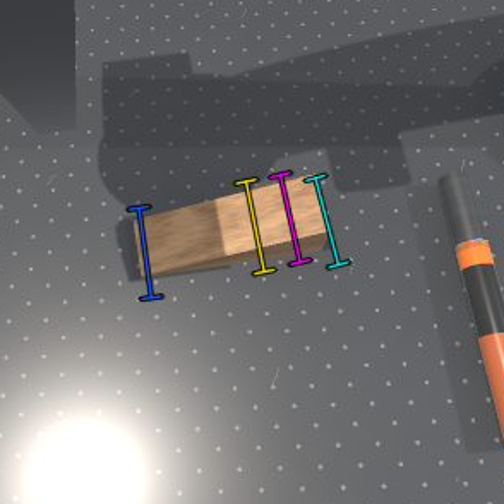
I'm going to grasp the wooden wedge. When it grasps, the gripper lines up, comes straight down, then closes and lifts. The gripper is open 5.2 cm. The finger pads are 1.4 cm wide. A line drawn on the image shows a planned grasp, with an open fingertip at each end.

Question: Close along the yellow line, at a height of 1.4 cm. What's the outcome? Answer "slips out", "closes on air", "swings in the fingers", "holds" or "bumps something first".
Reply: holds
